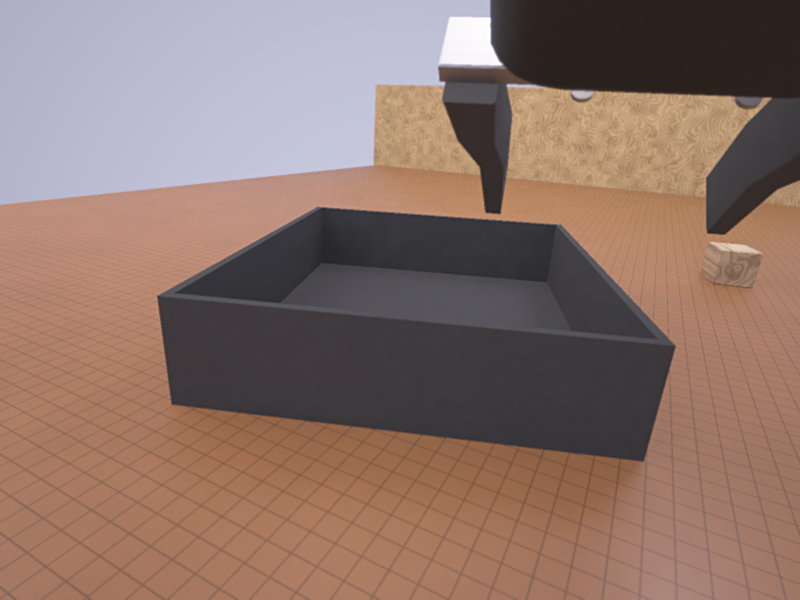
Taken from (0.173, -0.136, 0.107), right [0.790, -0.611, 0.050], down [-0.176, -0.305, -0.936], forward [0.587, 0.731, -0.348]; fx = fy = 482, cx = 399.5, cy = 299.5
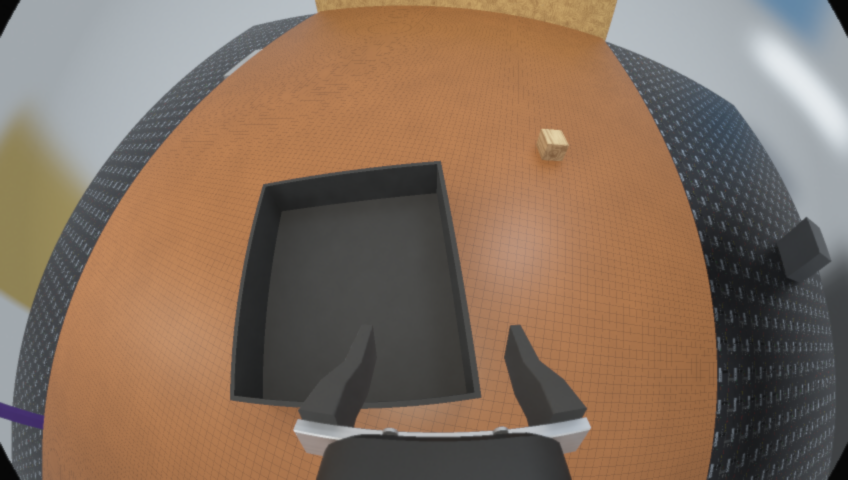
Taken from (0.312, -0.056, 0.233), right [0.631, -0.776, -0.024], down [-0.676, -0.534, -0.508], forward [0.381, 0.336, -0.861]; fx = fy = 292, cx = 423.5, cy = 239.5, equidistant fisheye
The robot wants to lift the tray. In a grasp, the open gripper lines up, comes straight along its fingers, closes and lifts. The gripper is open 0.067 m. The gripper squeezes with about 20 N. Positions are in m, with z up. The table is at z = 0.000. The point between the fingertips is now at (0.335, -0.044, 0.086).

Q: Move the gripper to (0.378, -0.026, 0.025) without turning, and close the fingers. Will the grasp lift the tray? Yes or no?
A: Yes

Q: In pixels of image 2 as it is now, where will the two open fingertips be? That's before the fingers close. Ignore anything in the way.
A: (409, 299) and (498, 299)

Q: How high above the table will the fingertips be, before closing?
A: 0.025 m
